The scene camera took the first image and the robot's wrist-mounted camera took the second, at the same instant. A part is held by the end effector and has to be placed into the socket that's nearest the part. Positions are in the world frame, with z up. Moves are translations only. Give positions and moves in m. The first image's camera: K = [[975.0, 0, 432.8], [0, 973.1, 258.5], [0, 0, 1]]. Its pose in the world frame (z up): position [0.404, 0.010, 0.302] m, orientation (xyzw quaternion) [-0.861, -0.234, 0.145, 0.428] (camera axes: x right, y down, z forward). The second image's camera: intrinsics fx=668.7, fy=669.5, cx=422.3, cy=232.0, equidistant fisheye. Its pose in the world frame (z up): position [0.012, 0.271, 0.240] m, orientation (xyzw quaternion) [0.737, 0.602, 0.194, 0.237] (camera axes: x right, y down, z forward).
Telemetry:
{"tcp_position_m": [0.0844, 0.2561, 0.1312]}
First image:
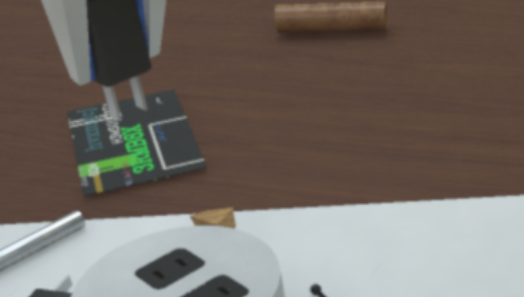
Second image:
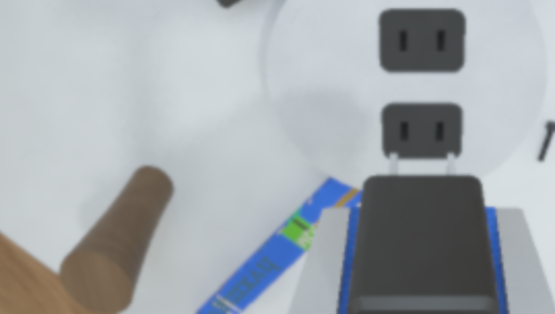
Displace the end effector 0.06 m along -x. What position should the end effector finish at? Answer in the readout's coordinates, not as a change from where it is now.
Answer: [0.0244, 0.2561, 0.1312]
